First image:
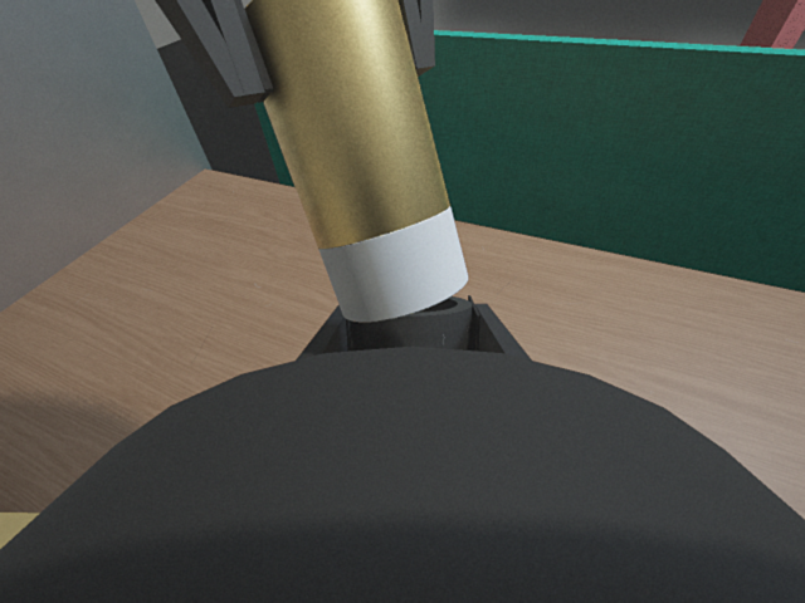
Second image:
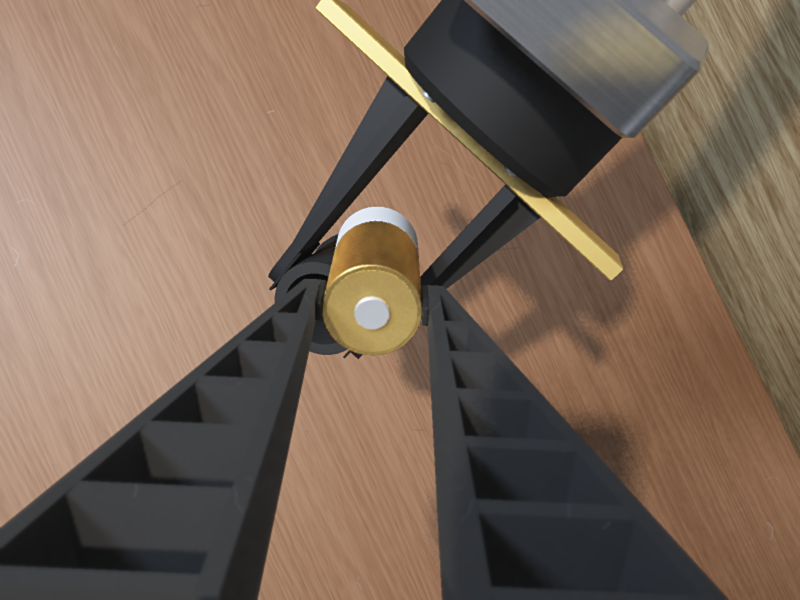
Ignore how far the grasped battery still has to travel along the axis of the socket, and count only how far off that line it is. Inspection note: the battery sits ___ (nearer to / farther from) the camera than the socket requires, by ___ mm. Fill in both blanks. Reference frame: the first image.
Nearer to, 38.4 mm
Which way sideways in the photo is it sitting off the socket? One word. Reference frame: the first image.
left
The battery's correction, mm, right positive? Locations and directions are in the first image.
1.9 mm
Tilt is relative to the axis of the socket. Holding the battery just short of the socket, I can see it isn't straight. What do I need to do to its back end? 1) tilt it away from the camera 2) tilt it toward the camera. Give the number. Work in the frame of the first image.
1
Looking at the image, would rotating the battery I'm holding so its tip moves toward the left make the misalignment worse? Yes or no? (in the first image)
No
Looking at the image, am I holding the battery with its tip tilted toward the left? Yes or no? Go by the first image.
No
